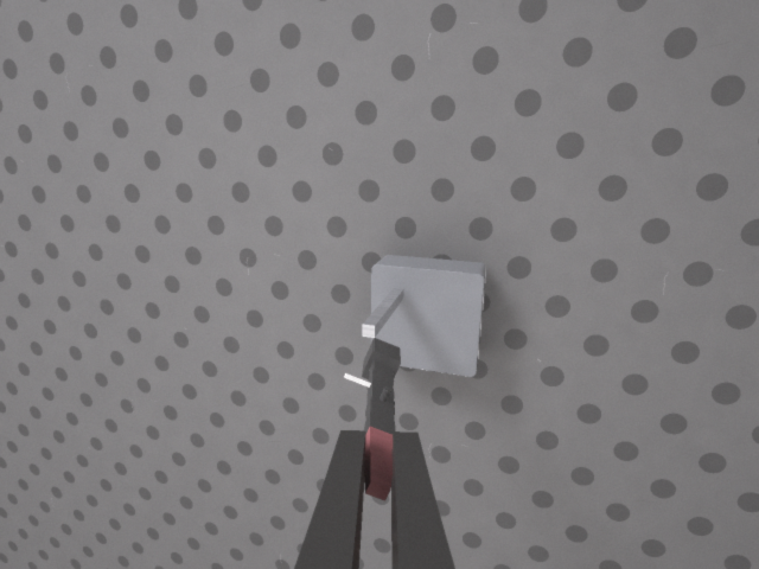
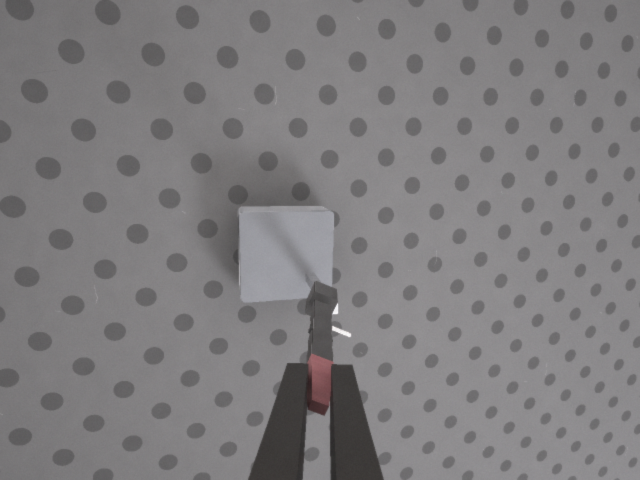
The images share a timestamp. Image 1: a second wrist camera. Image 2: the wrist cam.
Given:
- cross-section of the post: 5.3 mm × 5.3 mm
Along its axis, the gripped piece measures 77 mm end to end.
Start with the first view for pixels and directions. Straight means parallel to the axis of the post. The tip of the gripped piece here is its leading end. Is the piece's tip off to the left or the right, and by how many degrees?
The left, 15°
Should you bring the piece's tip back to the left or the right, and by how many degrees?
The right, 15°
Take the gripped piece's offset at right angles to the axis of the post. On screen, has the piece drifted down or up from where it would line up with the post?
Down
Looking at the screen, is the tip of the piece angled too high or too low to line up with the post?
Too low
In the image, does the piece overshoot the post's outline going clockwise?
Yes.
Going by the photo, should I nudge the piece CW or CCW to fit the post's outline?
Nudge it 21° CCW.
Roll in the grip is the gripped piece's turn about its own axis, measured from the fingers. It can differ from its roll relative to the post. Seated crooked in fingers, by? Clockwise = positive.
+21°
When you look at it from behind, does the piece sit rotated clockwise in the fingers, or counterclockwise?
clockwise
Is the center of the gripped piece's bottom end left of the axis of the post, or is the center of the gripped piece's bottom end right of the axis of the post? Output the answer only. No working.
right
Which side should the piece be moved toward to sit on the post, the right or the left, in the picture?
left
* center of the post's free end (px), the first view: [368, 331]
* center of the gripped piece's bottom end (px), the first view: [381, 354]
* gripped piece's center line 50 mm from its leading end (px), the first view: [379, 425]
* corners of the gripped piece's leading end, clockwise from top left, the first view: [374, 336], [400, 347], [389, 372], [362, 361]
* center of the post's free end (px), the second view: [332, 309]
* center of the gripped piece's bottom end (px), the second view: [321, 295]
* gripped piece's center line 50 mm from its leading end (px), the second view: [319, 353]
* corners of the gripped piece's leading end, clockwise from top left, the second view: [315, 279], [337, 289], [328, 309], [305, 300]
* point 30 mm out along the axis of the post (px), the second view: [352, 337]
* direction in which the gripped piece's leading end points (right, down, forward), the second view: [0.01, -0.23, 0.97]
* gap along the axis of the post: 2.1 mm
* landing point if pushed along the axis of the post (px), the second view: [320, 293]
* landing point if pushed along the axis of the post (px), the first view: [383, 352]
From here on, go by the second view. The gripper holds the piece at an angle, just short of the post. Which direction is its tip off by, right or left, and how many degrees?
Right, 15 degrees
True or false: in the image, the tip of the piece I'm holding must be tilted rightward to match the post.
False
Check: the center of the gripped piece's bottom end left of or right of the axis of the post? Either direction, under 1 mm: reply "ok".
left
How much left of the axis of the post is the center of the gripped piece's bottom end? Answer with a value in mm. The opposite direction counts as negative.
6.1
